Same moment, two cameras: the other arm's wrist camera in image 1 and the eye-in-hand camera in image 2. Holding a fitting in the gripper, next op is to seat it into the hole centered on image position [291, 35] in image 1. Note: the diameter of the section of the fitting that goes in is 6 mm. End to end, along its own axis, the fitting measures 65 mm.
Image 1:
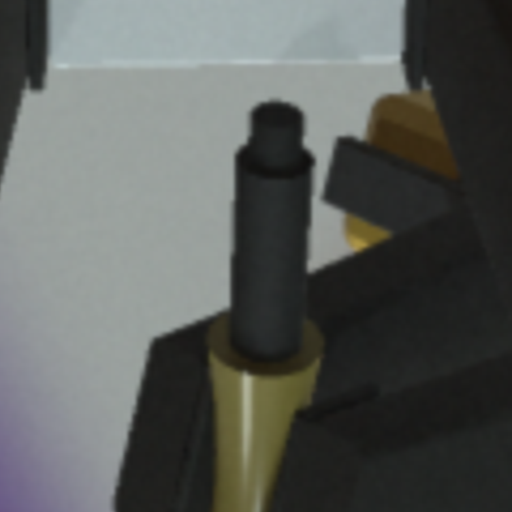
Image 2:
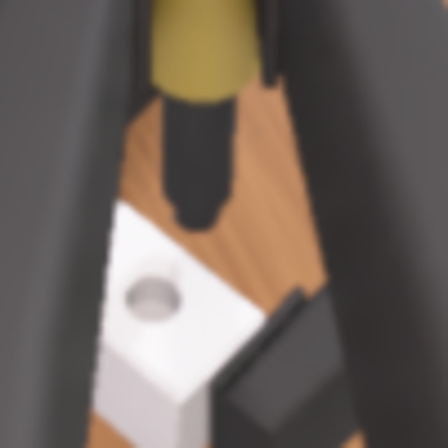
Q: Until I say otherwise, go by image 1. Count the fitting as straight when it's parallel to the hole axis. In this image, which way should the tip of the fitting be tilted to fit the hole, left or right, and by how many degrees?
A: Left, 2 degrees

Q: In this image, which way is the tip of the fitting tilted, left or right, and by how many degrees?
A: Right, 2 degrees

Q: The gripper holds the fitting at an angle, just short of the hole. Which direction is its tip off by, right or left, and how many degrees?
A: Right, 2 degrees

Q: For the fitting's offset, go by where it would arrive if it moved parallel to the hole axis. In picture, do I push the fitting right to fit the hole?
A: Yes

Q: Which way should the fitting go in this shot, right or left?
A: It should go right.

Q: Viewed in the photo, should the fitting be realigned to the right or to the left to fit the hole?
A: Right

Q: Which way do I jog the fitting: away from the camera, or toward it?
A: away

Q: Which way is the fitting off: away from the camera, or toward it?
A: toward
